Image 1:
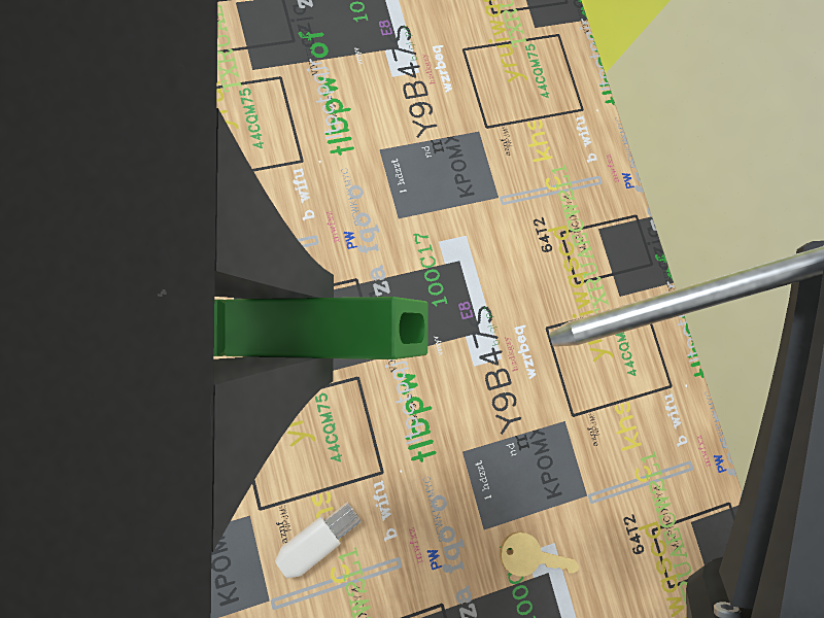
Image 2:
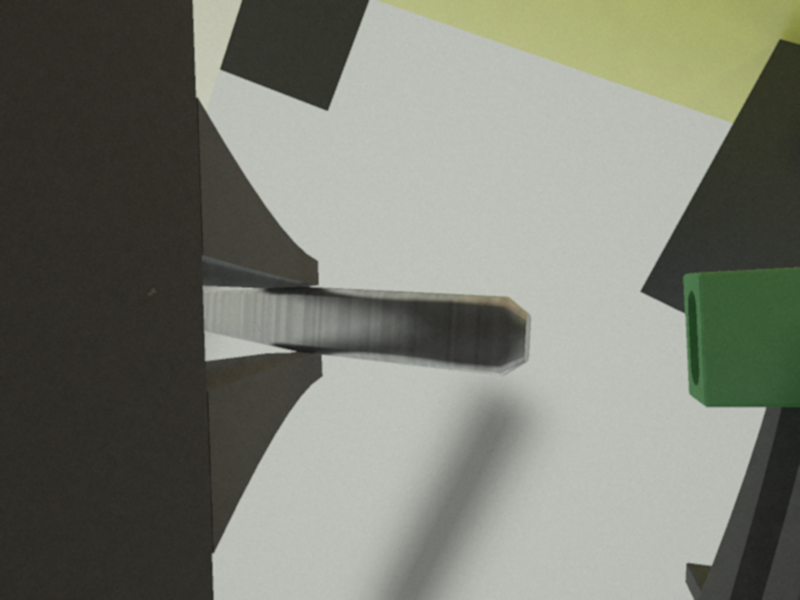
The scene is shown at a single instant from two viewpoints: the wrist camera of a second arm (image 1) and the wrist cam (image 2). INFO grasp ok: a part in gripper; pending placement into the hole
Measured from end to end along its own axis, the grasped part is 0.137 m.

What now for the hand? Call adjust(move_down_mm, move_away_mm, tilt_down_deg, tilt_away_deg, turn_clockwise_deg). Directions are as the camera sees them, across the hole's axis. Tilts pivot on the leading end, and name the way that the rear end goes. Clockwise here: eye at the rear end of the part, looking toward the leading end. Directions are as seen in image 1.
adjust(-2.0, -1.0, 17, -5, 2)
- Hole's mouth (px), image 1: (412, 328)
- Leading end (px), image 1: (551, 339)
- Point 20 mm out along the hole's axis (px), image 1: (513, 328)
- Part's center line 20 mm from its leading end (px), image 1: (660, 307)
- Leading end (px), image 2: (527, 338)
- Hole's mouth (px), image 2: (693, 337)
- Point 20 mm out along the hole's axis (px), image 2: (568, 341)
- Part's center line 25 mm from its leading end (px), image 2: (402, 327)
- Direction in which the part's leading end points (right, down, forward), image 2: [0.86, 0.05, -0.50]
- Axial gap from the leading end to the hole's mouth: 27 mm
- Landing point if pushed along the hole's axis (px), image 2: (696, 332)
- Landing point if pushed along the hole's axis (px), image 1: (414, 338)
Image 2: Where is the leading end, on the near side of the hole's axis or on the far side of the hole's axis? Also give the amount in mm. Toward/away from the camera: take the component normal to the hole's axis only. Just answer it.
2 mm to the near side
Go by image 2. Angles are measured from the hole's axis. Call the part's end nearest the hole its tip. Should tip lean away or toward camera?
away
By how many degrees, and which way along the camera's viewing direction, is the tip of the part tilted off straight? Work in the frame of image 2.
17° toward the camera
